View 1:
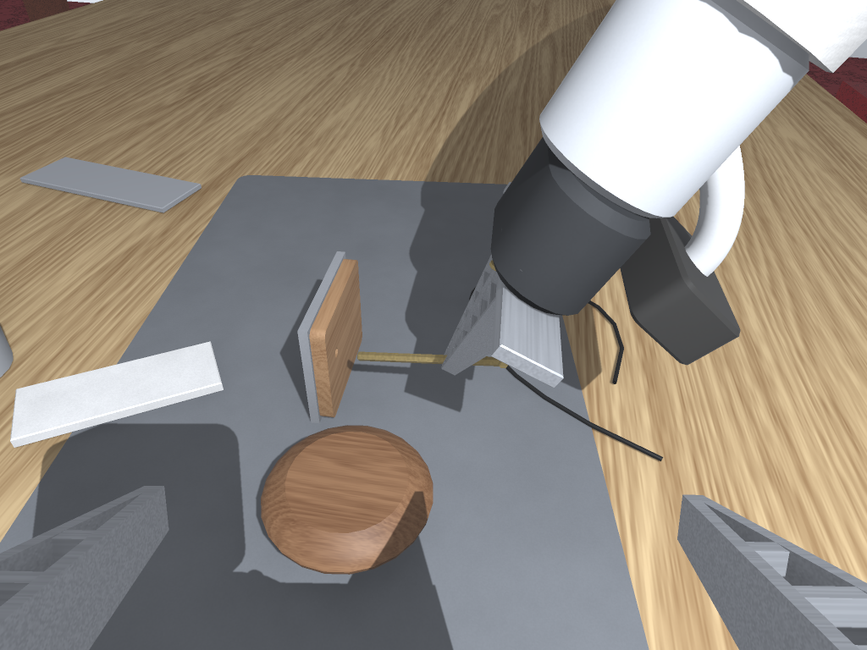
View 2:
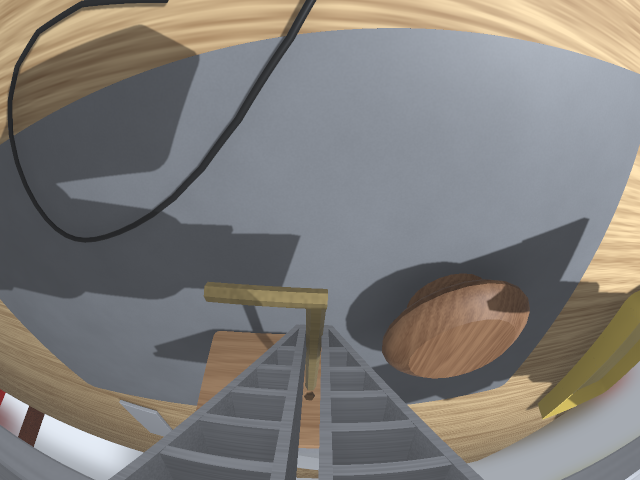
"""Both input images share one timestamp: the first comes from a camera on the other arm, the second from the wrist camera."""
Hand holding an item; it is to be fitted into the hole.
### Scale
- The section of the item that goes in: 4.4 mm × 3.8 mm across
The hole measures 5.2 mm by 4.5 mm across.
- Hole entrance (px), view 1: (336, 352)
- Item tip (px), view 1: (358, 356)
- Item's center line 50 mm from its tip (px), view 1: (462, 360)
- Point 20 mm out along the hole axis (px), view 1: (377, 357)
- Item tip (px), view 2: (310, 386)
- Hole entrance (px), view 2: (309, 395)
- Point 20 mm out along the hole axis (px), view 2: (307, 377)
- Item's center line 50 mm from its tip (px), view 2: (314, 336)
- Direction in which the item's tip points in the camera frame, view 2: [-0.05, 0.68, 0.73]
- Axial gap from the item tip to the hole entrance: 10.9 mm
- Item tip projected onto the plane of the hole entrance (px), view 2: (311, 395)
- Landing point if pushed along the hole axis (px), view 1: (336, 353)
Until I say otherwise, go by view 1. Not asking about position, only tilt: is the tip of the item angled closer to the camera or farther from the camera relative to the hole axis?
Farther
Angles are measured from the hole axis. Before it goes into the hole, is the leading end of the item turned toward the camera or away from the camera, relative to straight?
away
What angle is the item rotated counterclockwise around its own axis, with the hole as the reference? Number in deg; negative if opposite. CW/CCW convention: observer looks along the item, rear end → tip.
-1
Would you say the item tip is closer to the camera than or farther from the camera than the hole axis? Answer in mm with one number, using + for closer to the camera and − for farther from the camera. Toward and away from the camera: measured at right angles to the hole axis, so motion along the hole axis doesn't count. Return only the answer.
0.7
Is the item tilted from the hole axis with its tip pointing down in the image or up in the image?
Down
